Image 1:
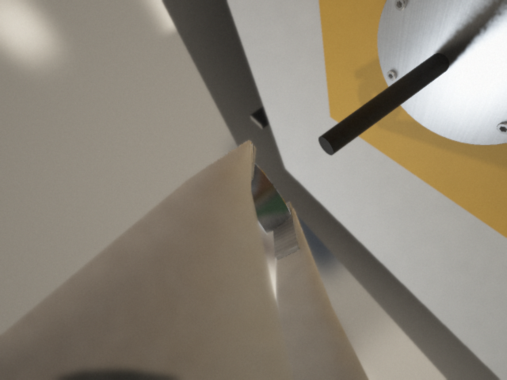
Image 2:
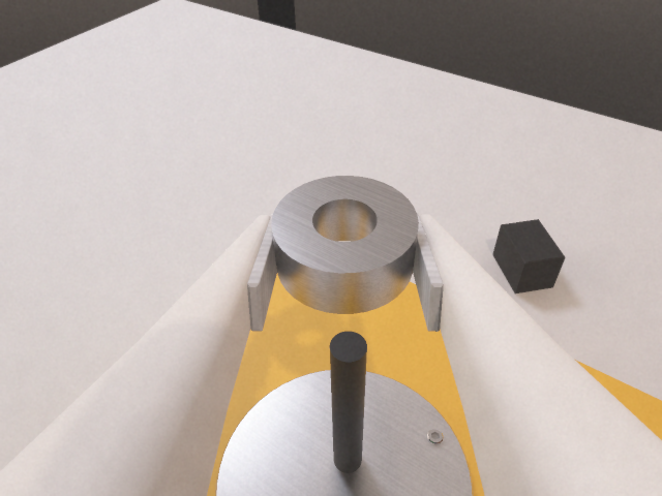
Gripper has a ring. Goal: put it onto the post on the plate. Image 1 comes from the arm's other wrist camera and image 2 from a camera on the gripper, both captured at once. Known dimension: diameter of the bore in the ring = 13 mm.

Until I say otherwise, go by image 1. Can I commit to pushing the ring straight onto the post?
Yes. It's lined up and straight, so slide it straight on.
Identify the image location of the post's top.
(325, 146)
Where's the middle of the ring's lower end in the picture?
(269, 188)
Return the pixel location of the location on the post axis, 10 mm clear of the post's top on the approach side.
(307, 159)
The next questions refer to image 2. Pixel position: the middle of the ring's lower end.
(344, 261)
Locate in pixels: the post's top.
(348, 346)
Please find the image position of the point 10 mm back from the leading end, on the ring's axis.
(344, 227)
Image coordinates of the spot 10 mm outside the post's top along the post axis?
(348, 321)
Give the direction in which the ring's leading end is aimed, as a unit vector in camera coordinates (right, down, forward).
[0.02, 0.72, 0.70]
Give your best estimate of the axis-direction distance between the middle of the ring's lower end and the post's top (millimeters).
30 mm
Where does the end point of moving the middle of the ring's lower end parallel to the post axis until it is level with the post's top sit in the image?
(344, 343)
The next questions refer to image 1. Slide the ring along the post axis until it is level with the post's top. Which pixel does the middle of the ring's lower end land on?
(325, 147)
